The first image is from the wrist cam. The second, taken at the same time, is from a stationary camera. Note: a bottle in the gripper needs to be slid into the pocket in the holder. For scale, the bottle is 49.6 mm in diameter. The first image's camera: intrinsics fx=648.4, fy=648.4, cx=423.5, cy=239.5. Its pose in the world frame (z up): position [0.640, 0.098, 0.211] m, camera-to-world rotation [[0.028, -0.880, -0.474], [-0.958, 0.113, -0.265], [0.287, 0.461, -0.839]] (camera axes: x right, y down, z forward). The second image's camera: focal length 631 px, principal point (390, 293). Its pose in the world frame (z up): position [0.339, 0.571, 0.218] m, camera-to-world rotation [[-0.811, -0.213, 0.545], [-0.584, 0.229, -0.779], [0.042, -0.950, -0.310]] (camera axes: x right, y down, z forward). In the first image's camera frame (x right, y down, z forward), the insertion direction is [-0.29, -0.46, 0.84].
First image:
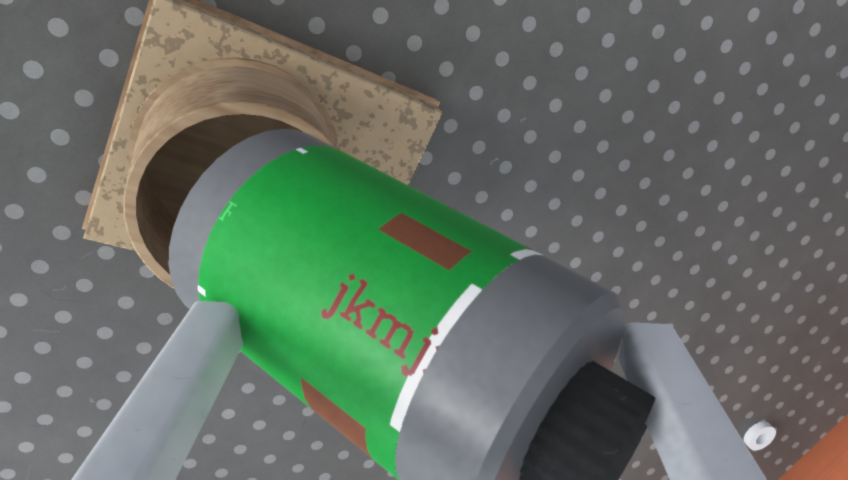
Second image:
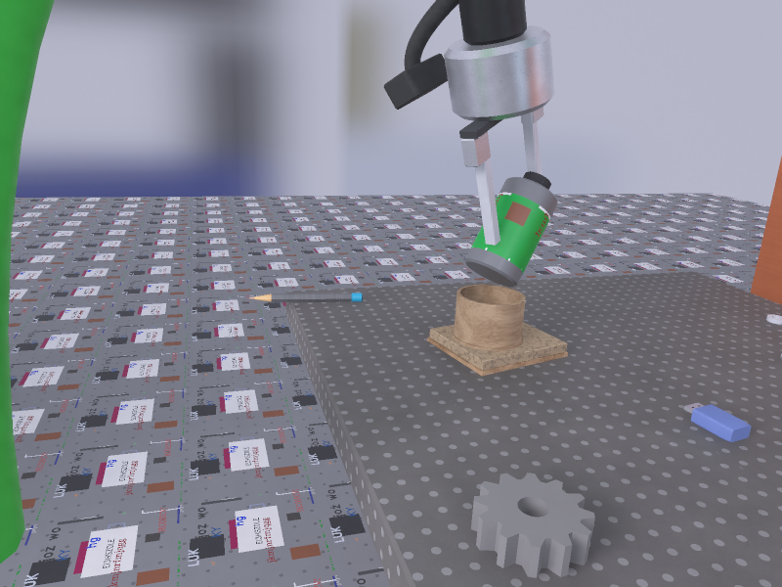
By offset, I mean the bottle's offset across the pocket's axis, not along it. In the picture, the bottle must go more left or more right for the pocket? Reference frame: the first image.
More left
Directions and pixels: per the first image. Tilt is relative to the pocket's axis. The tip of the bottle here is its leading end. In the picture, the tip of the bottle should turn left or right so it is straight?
right
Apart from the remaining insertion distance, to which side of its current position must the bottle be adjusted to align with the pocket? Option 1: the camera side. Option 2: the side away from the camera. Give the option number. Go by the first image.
2
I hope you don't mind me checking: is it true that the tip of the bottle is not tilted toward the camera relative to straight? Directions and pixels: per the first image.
No
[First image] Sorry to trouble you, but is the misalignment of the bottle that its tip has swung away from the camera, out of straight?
No
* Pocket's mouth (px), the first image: (245, 212)
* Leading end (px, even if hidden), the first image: (258, 225)
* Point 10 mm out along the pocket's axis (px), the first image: (247, 229)
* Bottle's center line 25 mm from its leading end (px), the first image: (330, 272)
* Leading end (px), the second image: (489, 274)
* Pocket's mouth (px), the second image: (491, 294)
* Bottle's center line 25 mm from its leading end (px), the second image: (502, 249)
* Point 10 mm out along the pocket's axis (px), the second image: (492, 283)
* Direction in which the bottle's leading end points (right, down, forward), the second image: [-0.46, 0.88, -0.11]
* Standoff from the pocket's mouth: 0.016 m
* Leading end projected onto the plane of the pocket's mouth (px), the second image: (488, 292)
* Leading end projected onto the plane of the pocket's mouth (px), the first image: (253, 196)
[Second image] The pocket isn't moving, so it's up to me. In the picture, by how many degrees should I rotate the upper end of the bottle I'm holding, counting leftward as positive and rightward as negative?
21°
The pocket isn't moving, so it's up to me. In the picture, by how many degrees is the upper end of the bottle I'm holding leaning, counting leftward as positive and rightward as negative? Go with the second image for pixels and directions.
-21°
